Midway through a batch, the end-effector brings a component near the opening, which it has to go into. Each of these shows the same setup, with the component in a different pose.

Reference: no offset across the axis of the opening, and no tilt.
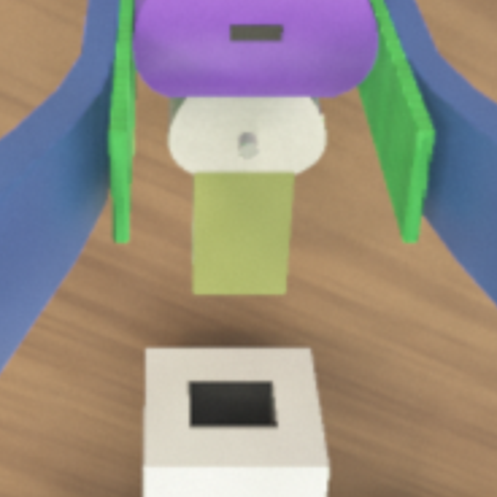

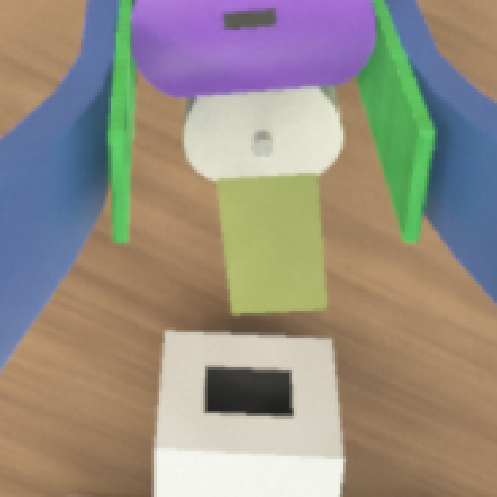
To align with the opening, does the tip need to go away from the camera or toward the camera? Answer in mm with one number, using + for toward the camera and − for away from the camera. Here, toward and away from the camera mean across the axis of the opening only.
-3.0

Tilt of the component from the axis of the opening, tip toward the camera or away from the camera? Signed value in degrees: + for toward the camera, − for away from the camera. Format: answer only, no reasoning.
6

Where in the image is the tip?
[278, 293]

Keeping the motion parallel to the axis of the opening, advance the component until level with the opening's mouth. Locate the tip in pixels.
[270, 409]

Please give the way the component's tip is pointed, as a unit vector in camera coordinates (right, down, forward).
[0.12, 0.92, 0.37]

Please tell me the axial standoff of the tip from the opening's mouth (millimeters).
23.1

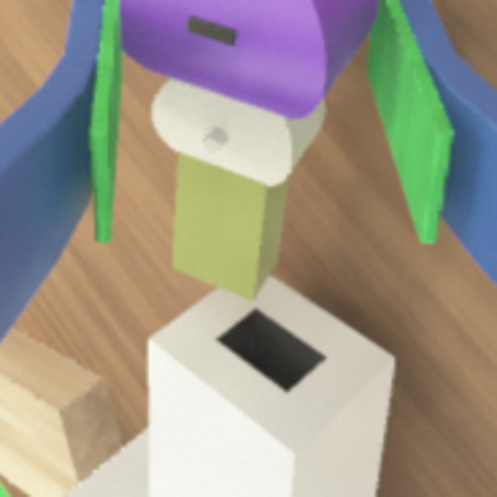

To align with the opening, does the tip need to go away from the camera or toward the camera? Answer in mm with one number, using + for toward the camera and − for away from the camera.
6.0

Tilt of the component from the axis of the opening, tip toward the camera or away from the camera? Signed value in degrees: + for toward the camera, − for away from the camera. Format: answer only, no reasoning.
-2

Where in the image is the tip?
[224, 267]

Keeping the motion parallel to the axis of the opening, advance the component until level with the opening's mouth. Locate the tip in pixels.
[223, 313]

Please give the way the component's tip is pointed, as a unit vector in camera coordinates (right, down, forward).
[-0.04, 0.86, 0.51]

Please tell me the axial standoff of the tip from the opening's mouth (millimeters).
8.9

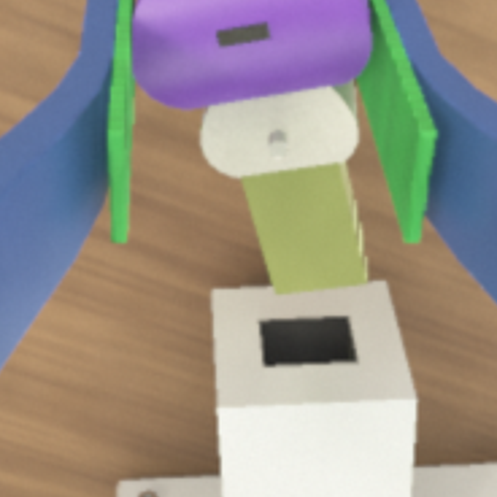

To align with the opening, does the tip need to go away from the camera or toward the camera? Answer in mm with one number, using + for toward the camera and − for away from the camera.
2.4

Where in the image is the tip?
[321, 269]

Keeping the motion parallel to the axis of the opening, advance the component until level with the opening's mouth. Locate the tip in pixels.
[320, 328]

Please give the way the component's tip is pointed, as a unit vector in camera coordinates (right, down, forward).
[0.26, 0.86, 0.45]

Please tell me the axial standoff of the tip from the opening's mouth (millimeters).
11.3

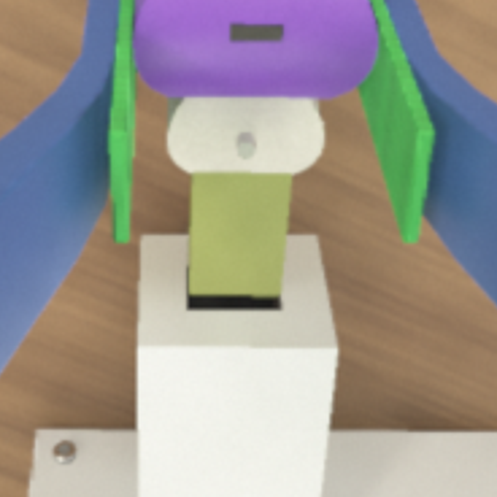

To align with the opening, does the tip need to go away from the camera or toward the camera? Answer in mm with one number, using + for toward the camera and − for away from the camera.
-0.1

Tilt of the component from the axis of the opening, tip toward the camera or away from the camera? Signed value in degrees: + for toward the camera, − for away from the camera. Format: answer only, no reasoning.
0

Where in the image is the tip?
[233, 274]

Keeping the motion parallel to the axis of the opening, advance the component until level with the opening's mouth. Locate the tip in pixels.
[232, 288]

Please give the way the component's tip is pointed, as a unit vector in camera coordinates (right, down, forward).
[-0.01, 0.88, 0.47]

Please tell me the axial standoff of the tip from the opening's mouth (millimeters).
2.5

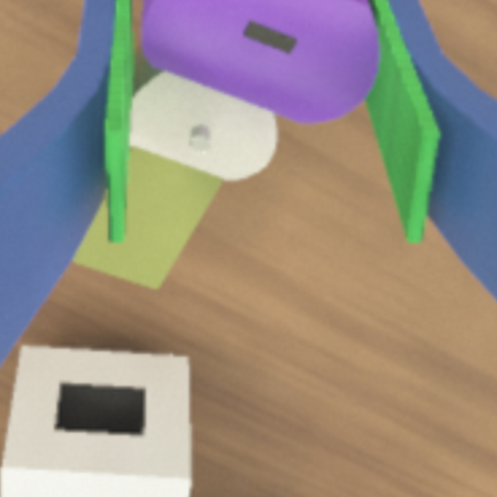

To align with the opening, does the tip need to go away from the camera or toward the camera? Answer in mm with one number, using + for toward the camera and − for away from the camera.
2.7

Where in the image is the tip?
[115, 255]

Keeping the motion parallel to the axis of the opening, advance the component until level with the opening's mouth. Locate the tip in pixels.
[103, 394]

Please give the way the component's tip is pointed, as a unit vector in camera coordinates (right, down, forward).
[-0.41, 0.80, 0.43]

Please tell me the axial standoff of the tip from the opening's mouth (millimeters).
27.7

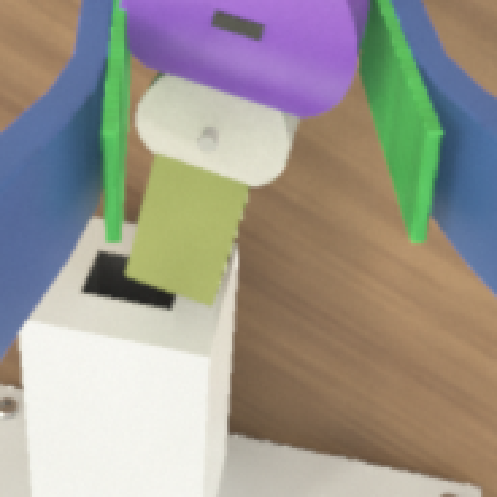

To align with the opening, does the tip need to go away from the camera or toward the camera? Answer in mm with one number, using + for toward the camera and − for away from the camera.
-2.0

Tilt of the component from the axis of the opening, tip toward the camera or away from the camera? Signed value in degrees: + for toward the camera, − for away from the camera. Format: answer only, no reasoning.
2

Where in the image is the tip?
[175, 273]

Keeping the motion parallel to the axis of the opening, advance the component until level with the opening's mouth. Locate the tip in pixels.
[175, 289]

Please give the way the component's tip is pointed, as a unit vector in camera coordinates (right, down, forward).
[-0.21, 0.87, 0.45]

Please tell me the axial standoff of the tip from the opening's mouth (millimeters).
3.2

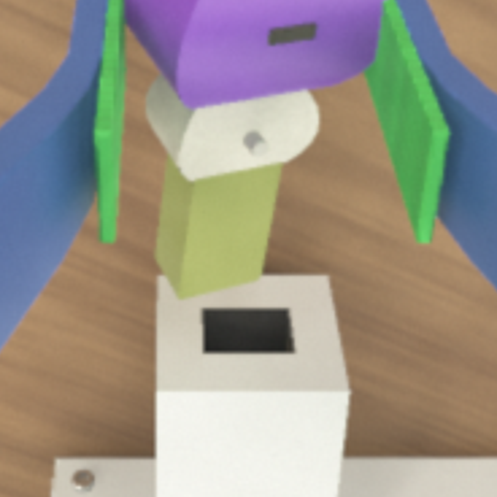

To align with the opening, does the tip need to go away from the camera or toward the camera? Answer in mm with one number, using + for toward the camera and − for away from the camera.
-0.6

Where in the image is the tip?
[206, 271]

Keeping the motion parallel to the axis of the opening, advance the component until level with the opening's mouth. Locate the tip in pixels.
[205, 330]

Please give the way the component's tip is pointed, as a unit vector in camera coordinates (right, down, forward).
[-0.10, 0.87, 0.48]

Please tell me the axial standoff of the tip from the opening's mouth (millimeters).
11.6
